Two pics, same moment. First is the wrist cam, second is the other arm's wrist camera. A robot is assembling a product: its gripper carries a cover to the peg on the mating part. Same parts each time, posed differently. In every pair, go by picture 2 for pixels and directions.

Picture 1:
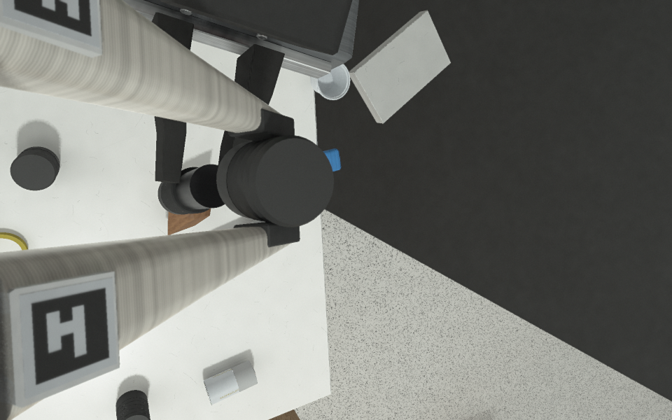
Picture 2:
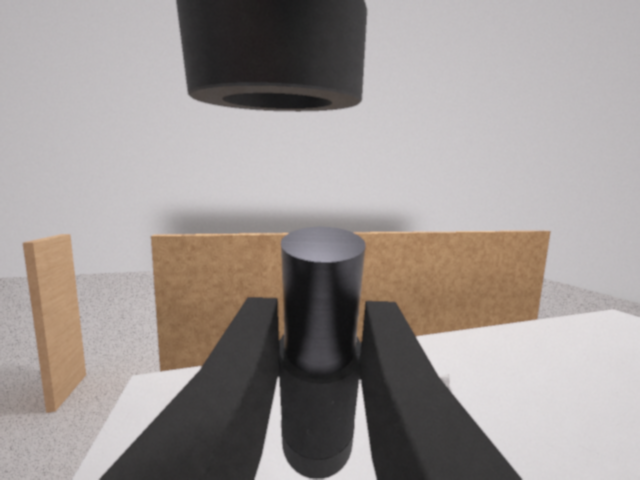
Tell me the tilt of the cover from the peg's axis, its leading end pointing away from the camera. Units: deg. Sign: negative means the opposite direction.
-5
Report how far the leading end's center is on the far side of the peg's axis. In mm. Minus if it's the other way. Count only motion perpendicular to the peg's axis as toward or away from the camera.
-1.1
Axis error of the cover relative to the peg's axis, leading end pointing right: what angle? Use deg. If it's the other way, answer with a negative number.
0
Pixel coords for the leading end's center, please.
(278, 102)
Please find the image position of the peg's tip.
(323, 241)
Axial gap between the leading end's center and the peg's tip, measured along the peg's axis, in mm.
26.6 mm

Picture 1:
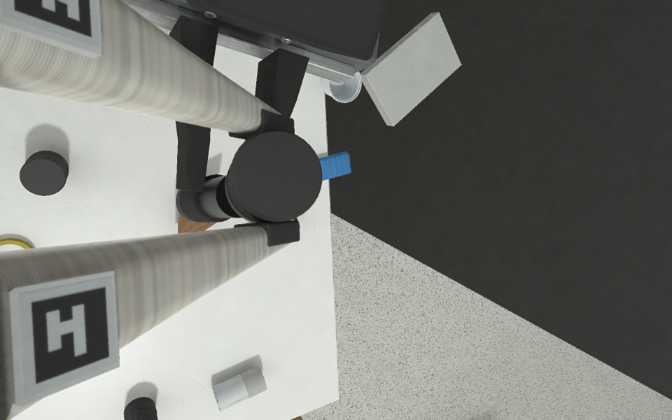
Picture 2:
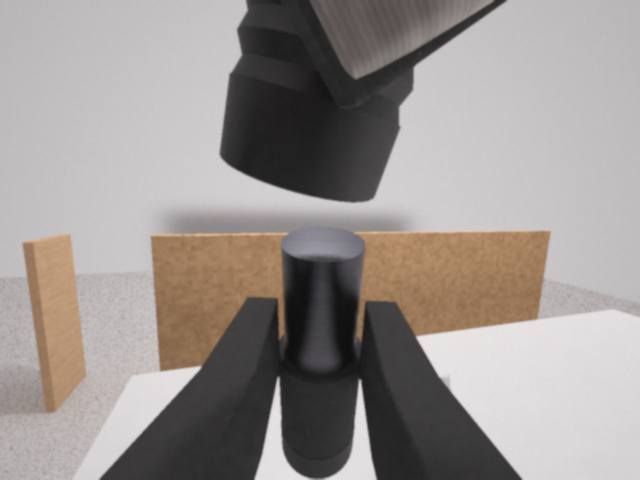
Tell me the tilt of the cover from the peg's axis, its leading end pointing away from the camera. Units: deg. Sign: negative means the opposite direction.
1
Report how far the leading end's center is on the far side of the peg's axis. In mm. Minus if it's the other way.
-3.0
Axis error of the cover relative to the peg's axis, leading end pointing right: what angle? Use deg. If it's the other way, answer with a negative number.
-14
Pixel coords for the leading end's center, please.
(300, 173)
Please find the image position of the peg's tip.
(323, 241)
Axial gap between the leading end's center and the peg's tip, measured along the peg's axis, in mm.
15.0 mm

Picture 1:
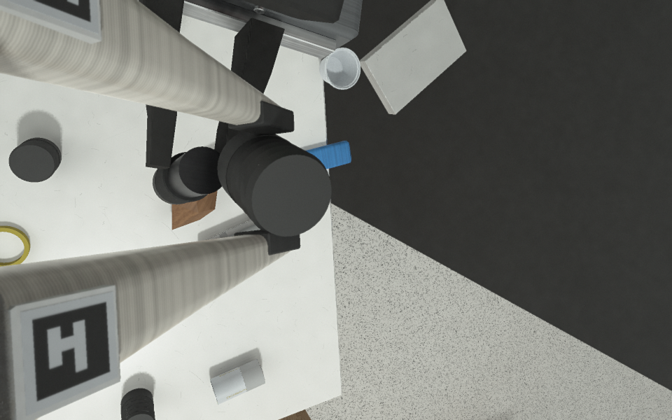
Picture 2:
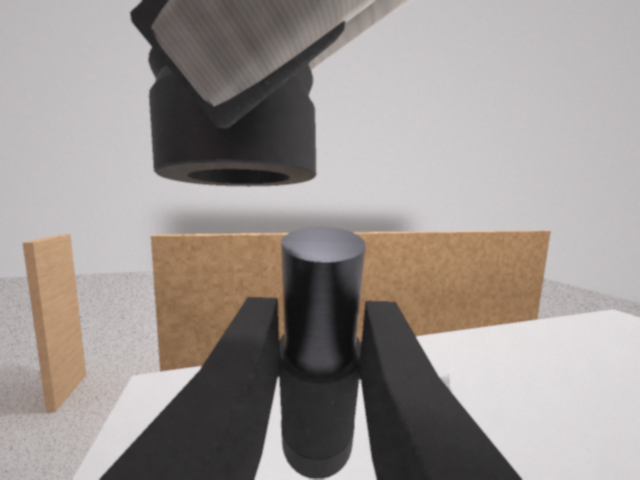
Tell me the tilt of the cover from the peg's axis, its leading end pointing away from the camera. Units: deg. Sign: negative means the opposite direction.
-20
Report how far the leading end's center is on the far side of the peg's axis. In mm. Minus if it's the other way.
-0.1
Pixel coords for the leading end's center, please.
(241, 177)
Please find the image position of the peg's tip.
(323, 241)
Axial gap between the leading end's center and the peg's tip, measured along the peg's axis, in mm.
13.8 mm
